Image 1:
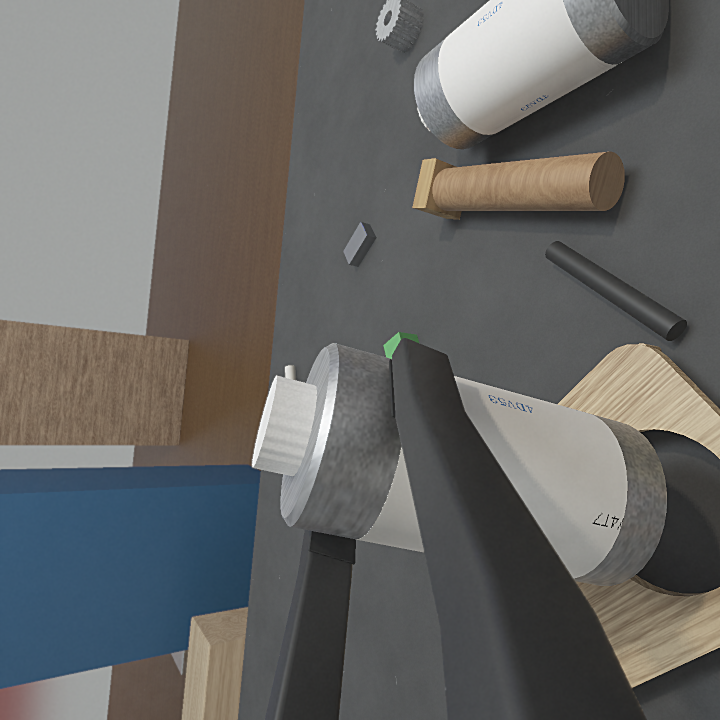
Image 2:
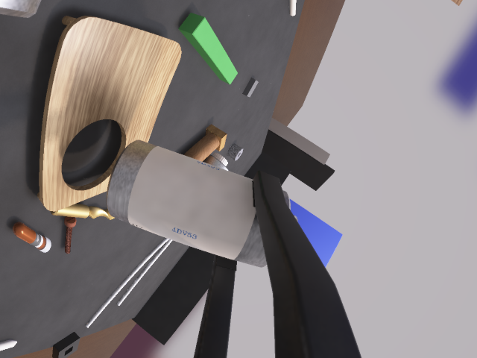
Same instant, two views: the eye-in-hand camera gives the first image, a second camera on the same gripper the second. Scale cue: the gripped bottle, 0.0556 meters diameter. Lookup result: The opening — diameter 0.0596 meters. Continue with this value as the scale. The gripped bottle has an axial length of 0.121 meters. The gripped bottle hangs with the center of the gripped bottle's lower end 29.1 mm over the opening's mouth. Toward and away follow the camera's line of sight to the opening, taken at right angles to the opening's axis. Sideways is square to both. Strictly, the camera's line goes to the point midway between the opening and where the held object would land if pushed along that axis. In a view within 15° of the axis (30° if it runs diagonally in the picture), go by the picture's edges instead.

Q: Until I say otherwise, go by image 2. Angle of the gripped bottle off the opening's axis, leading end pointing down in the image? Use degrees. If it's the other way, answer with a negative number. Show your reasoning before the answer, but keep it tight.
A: Leading end at (124, 177)
50 mm back along its center line: (192, 202)
If it were straight, that would be at (178, 222)
The difference has a component of 24.8 px up in the image
At about 1.55 px/mm, that's 24.8 / 1.55 = 16.0 mm
Its back end leans asin(16.0 / 50) = 19° that way, so its leading end points down in the image
Answer: 19
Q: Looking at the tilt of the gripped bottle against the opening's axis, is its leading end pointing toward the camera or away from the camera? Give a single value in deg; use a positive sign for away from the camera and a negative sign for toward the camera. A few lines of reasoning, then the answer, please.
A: If it were straight, the gripped bottle would be seen about 58° from end-on
It's seen about 70° from end-on
Its back end leans 70 - 58 = 12° away from the camera, so its leading end points toward the camera
Answer: -12
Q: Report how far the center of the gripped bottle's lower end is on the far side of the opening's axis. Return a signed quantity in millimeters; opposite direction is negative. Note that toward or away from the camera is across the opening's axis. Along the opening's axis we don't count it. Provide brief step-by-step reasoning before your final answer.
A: Image 2: leading end at (124, 177), opening at (95, 156)
Image 1: leading end at (605, 500), opening at (657, 509)
Let g be the gap along the axis, d the offset away from image 2's camera, and s the offset downward in image 2
s ≈ -2.8 mm
In image 2 it looks 24.9 mm out along the axis: 0.76 g + 0.65 d + 0.01 s = 24.9
In image 1 it looks -5.0 mm across the axis (down is positive): -0.95 d + 0.31 s = -5.0
Solving: g = 29.1 mm, d = 4.3 mm
Answer: 4.3
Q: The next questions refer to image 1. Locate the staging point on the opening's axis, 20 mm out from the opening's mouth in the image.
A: (627, 513)
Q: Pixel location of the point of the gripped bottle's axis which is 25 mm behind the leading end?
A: (543, 486)
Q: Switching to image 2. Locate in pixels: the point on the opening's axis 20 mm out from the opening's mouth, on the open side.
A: (111, 171)
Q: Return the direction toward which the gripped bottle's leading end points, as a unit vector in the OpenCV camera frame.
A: [-0.94, -0.33, -0.11]
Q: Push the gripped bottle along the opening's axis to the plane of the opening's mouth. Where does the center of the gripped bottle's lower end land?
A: (100, 156)
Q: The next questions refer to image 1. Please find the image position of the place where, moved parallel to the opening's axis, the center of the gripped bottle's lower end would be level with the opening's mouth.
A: (649, 496)
